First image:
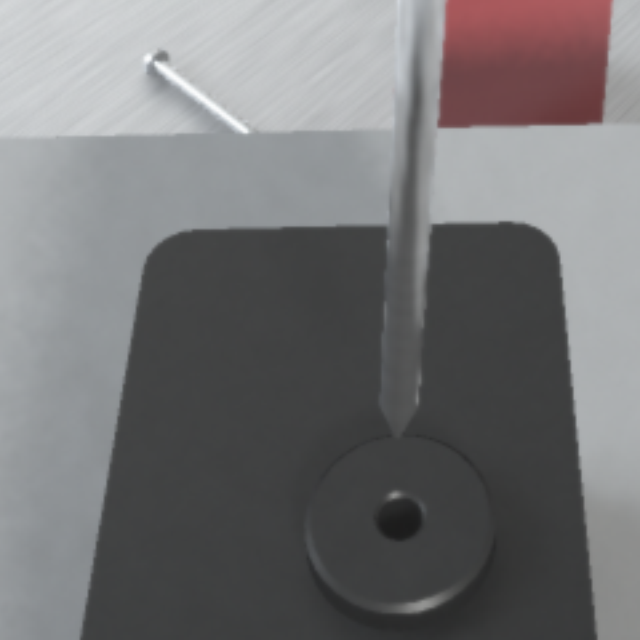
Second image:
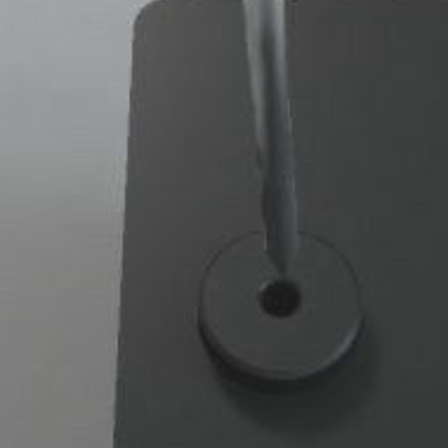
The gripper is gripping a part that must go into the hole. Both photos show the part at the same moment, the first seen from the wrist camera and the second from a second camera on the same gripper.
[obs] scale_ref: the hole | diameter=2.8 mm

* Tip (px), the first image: (397,436)
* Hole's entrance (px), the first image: (400,516)
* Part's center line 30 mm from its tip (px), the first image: (416,89)
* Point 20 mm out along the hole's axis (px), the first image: (391,320)
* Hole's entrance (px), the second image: (280,297)
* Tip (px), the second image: (283,275)
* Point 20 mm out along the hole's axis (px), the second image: (285,123)
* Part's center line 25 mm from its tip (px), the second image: (265,33)
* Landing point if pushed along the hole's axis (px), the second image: (282,321)
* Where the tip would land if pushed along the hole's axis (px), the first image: (399,488)
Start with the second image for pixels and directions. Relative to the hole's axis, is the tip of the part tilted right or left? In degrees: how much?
Right, 3.4°
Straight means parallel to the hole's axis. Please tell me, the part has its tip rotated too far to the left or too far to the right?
Too far to the right.
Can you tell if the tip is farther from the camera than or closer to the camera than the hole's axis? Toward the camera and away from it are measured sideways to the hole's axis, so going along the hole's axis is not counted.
Closer
